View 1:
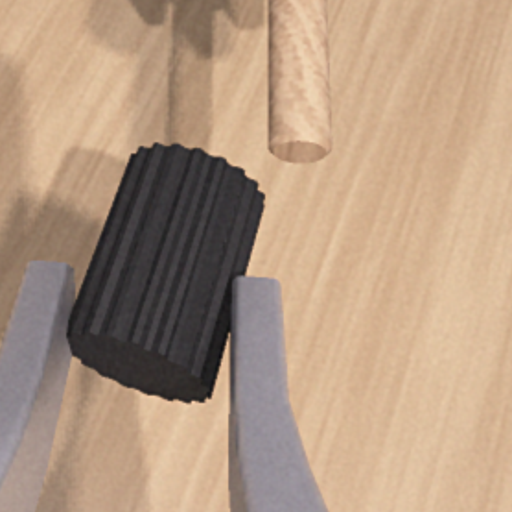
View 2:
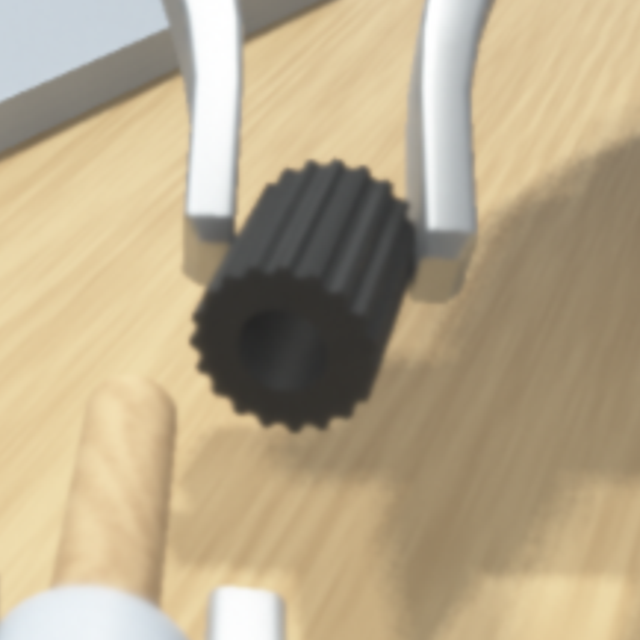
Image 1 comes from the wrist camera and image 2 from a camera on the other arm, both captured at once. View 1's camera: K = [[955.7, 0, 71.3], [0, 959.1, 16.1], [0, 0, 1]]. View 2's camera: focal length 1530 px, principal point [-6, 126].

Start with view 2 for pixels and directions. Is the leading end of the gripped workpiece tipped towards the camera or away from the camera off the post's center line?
Away
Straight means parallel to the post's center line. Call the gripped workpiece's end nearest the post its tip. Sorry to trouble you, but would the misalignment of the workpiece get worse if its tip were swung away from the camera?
Yes
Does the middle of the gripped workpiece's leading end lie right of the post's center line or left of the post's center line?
Right
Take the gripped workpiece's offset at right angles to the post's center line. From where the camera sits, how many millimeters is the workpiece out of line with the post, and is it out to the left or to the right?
12.3 mm, to the right
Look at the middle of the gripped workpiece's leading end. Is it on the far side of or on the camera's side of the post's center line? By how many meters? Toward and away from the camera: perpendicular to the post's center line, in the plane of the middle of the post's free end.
Camera's side, 0.0034 m
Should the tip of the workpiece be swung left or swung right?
It should be swung right.
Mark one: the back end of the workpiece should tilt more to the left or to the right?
left
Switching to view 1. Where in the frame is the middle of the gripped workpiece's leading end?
[195, 182]
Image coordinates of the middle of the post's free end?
[299, 152]
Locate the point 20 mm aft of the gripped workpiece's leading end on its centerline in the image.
[142, 345]
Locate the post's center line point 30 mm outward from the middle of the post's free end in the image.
[304, 414]
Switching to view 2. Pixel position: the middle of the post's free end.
[132, 410]
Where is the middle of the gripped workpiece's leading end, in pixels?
[281, 351]
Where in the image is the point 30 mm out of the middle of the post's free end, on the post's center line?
[154, 259]
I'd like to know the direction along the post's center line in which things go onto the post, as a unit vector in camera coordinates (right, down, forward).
[-0.16, 0.35, -0.92]
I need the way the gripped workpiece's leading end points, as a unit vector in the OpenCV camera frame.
[-0.39, 0.38, -0.84]
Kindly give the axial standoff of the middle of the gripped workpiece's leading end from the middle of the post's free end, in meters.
0.0062 m
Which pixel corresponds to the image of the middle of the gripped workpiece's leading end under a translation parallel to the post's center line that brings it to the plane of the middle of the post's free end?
[282, 387]
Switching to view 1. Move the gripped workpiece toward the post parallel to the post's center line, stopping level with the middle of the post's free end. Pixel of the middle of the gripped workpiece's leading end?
[198, 134]
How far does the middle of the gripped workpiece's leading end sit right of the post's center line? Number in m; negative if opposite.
-0.0121
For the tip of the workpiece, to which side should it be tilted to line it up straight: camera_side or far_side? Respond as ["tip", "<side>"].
["tip", "camera_side"]
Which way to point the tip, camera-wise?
Toward the camera.
